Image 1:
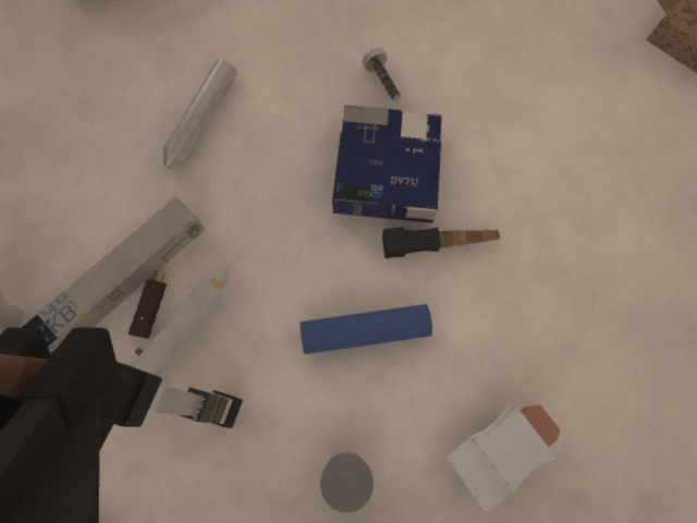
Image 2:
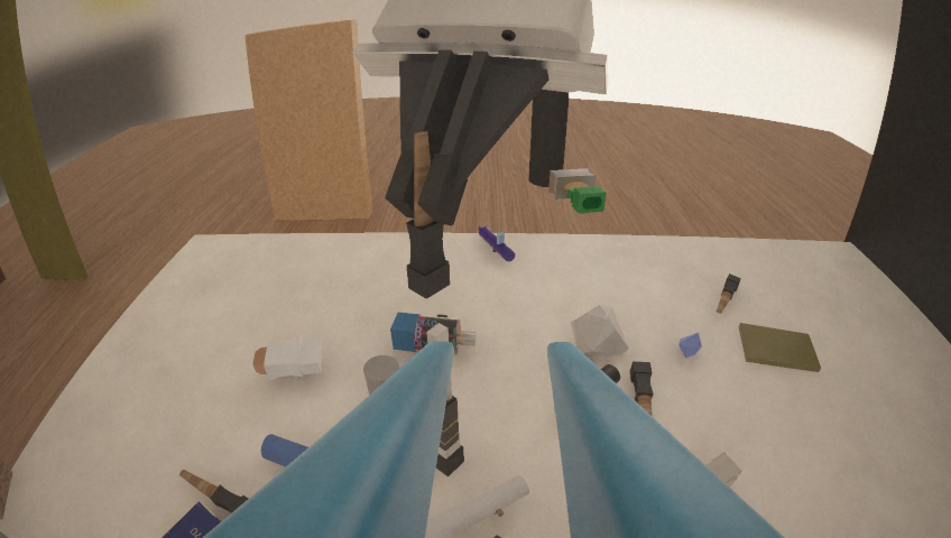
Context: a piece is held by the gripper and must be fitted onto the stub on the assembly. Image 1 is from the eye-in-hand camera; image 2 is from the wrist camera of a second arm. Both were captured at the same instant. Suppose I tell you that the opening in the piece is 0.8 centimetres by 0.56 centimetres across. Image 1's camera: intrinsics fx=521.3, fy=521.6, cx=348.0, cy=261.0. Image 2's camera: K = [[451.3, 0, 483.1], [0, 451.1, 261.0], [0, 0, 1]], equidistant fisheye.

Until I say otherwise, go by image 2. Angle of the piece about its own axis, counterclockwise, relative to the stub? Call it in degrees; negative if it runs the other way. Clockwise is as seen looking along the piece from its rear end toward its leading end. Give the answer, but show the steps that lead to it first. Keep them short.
Across its leading end, its midline runs from [416, 294] to [441, 279]
Matched to the stub, that would run from [417, 294] to [440, 279]
So it's rolled about 2° clockwise
Answer: -2

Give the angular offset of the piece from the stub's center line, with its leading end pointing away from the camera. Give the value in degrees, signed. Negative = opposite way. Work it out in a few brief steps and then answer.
If it were straight, the piece would be seen about 55° from end-on
It's seen about 54° from end-on
Its rear end leans 55 - 54 = 1° closer to the camera, so its leading end points farther from the camera
Answer: 1

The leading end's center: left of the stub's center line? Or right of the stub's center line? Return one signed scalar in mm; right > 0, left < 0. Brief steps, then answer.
Leading end at [429, 286], stub at [437, 329]
Gap along the axis ≈ 20.4 mm
Pushed straight on, it lands at [432, 327]
Its miss has a component of 4.7 px left
Scale that way ≈ 2.45 px/mm
Offset = 4.7 / 2.45 = 1.9 mm
Answer: -1.9

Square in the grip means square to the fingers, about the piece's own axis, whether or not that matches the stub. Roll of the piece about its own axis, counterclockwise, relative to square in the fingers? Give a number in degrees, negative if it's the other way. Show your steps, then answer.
Across its leading end, its midline runs from [416, 294] to [441, 279]
Square in the fingers, that would run from [421, 296] to [436, 277]
So it's rolled about 19° clockwise
Answer: -19

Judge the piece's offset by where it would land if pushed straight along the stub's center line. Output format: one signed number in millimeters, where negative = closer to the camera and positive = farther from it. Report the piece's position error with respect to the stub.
1.9
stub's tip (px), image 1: [151, 397]
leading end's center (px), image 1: [133, 395]
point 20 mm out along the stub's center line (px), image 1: [124, 392]
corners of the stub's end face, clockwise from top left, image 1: [149, 382], [165, 387], [154, 412], [138, 407]
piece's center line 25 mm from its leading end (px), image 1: [86, 387]
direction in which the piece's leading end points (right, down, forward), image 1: [0.00, 0.31, 0.95]
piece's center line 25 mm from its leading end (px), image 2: [425, 229]
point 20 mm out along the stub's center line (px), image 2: [434, 290]
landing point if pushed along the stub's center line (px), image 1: [160, 399]
